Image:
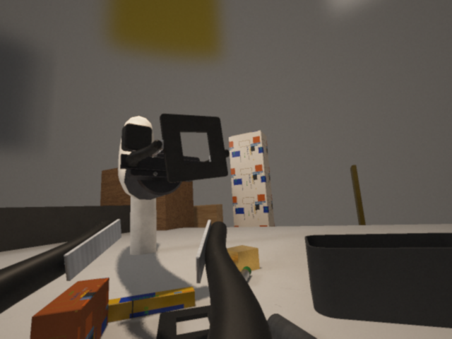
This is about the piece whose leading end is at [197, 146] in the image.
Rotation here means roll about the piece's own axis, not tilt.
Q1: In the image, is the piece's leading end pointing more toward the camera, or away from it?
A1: toward
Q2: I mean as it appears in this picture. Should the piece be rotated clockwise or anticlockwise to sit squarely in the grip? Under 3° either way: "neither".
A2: clockwise
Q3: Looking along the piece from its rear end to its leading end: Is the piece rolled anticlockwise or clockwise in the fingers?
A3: clockwise
